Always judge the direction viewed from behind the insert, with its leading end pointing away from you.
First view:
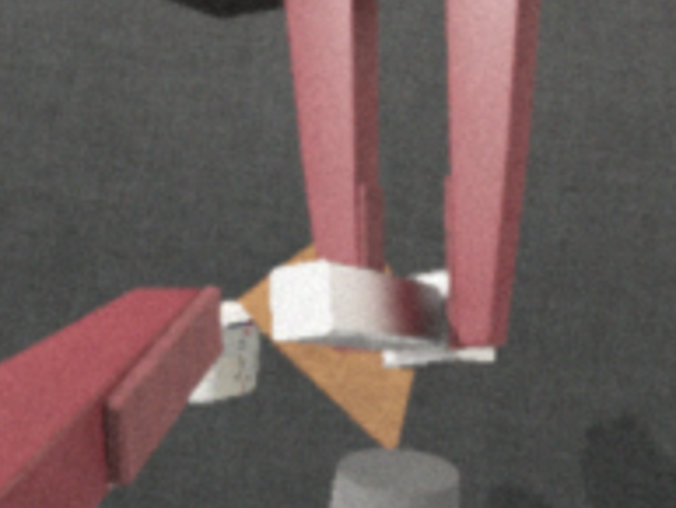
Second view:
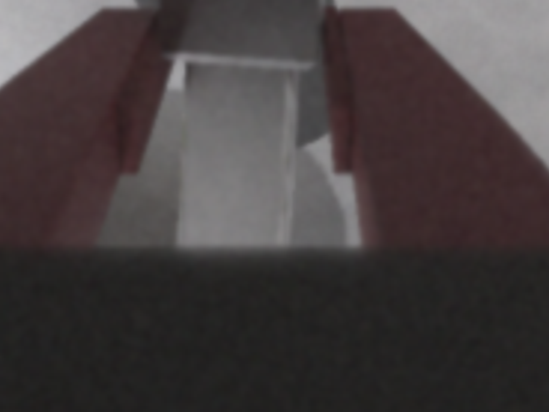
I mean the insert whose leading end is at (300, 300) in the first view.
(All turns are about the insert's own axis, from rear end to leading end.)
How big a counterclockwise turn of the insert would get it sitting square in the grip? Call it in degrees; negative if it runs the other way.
4

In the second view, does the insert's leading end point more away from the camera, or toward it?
away
